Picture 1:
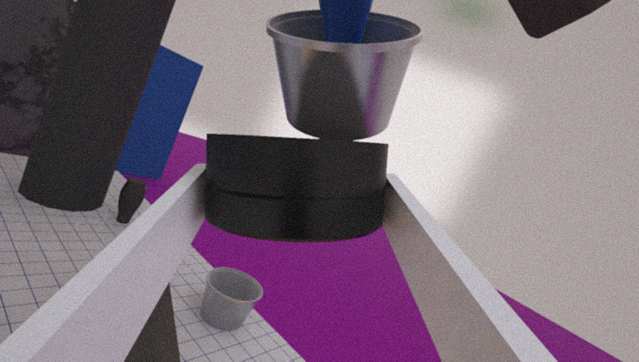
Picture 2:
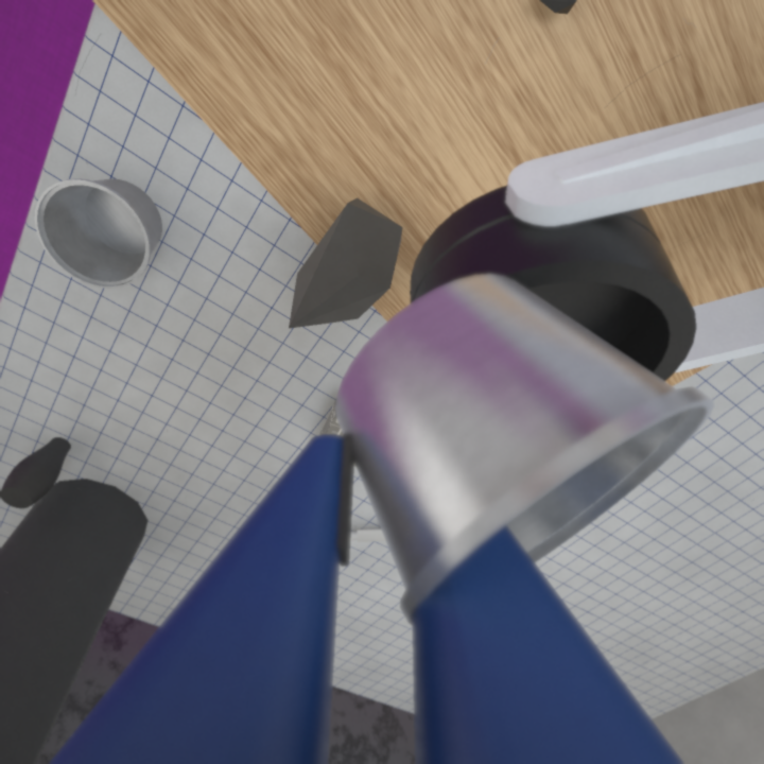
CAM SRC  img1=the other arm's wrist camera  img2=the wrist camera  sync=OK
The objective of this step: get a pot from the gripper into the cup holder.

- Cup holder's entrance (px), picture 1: (299, 139)
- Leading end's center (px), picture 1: (337, 115)
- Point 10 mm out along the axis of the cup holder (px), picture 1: (300, 104)
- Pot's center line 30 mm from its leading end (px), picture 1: (344, 26)
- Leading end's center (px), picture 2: (435, 367)
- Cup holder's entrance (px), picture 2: (545, 365)
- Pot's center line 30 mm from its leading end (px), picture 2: (556, 518)
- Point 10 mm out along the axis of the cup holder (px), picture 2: (555, 408)
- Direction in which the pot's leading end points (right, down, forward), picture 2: [-0.49, -0.70, 0.52]
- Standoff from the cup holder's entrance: 9.4 mm
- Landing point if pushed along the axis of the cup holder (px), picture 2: (433, 325)
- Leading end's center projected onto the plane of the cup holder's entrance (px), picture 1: (336, 141)
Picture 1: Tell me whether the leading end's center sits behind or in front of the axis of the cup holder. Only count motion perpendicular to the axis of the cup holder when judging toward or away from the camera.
Behind
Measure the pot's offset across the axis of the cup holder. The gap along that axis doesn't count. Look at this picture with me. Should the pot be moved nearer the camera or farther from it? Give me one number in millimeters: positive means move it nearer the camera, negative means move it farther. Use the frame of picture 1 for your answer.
+22.8 mm
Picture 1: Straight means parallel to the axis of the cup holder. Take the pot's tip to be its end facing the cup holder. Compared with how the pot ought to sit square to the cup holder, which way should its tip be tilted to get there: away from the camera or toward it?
Toward it
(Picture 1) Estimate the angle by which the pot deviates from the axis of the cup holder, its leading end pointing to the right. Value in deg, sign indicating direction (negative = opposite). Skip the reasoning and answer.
1
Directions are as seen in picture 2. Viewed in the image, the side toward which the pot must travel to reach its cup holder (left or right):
Right
